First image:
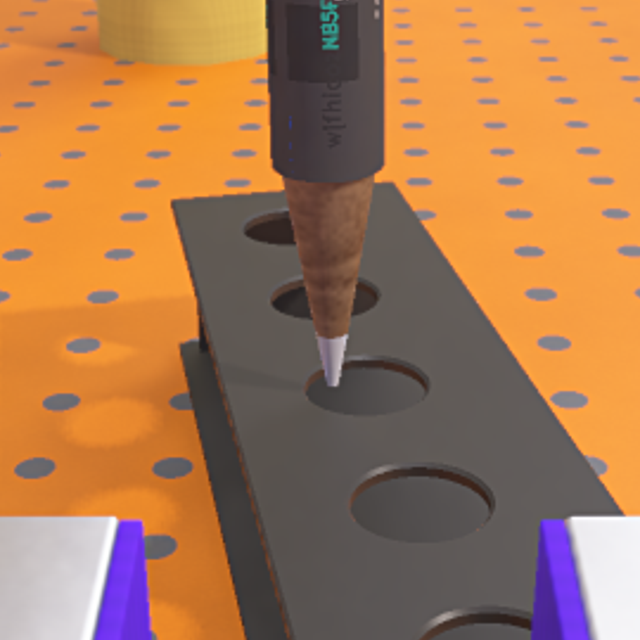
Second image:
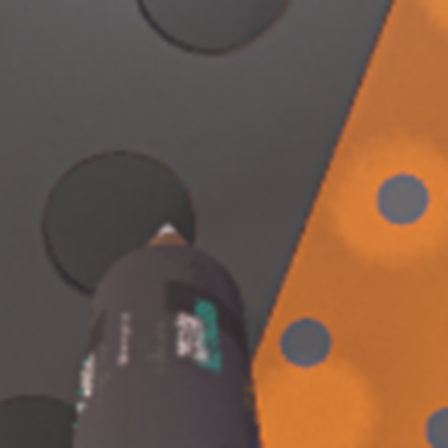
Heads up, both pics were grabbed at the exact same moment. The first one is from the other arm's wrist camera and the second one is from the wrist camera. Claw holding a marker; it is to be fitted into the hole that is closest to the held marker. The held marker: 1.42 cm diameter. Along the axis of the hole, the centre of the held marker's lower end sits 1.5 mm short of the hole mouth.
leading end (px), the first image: (332, 384)
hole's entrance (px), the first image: (365, 384)
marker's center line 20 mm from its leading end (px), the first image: (329, 244)
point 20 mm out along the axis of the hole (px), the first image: (364, 246)
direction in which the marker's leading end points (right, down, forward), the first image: [0.02, 0.92, 0.38]
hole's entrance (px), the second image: (121, 229)
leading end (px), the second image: (167, 232)
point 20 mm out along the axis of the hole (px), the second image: (115, 279)
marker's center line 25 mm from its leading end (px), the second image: (167, 298)
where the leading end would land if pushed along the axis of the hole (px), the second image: (168, 229)
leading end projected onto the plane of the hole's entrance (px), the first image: (332, 393)

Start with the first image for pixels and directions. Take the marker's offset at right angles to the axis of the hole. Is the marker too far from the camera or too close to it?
Too close to the camera, by 3 mm.
